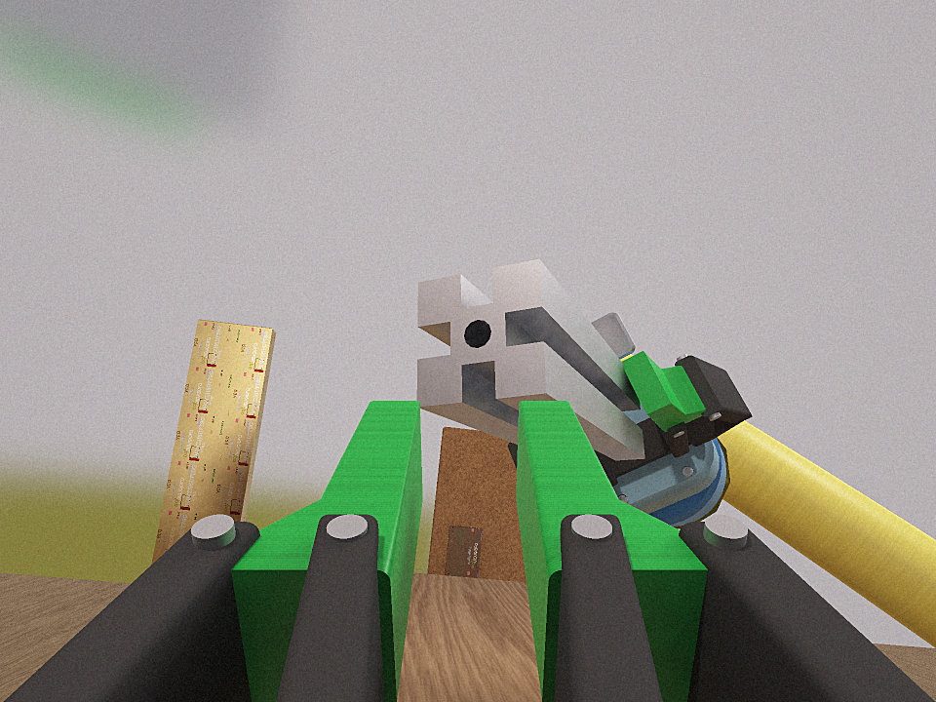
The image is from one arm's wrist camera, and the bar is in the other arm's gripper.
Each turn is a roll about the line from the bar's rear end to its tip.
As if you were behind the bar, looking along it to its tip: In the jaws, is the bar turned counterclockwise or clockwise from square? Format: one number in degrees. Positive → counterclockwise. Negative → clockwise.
+21

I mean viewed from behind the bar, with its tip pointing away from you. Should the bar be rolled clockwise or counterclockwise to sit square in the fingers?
Clockwise

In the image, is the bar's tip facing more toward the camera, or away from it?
Toward

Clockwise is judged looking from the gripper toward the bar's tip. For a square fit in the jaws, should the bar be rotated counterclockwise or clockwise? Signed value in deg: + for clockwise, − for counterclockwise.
+21

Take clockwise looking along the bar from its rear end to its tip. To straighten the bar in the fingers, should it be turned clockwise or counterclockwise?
Clockwise
